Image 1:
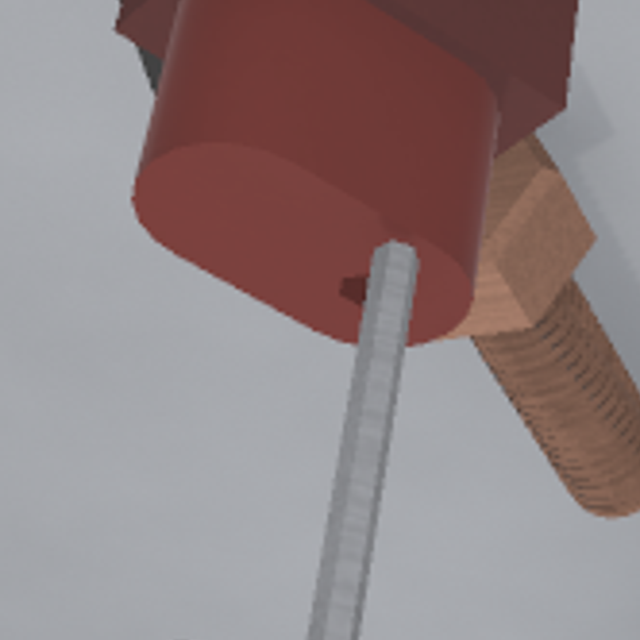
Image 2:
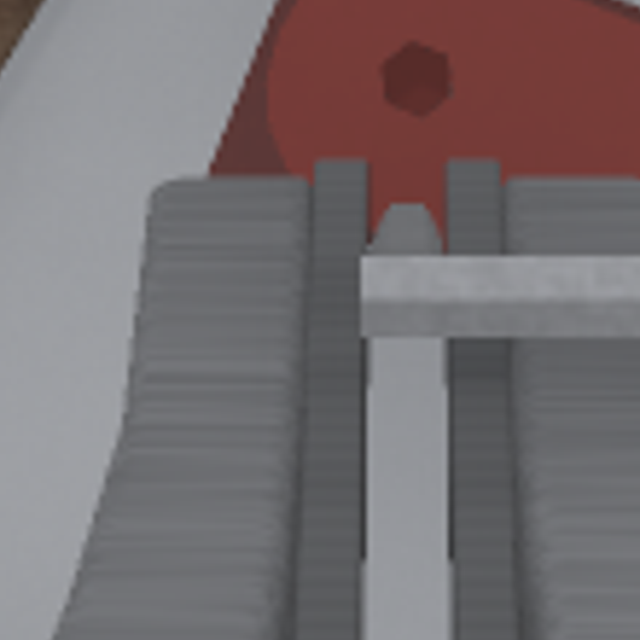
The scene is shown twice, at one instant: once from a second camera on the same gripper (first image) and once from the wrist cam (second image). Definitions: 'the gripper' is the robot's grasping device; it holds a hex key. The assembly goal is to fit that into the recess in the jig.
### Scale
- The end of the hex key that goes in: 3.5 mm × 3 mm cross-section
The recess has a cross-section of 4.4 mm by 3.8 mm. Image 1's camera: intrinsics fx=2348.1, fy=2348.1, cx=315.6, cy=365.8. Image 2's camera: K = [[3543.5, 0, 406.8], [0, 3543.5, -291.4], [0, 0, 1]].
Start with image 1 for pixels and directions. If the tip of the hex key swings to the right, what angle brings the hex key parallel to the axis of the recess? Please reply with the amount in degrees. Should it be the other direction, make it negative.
0.0
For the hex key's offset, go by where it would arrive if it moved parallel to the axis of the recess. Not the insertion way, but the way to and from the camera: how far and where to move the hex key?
8 mm farther from the camera
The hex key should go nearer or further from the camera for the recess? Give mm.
Further, 8 mm.
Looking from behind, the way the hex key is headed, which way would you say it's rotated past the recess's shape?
Counterclockwise.
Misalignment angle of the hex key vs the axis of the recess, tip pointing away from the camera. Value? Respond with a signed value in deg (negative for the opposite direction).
0.0
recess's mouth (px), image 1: (364, 290)
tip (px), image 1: (396, 253)
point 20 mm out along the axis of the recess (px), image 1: (326, 508)
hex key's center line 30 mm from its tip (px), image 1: (339, 602)
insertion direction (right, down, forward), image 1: [0.15, -0.82, 0.56]
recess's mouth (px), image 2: (417, 79)
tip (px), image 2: (407, 231)
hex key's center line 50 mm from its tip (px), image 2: (407, 287)
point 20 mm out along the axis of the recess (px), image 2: (418, 80)
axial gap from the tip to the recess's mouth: 0.2 cm
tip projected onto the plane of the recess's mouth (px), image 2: (407, 229)
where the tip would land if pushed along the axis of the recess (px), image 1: (400, 233)
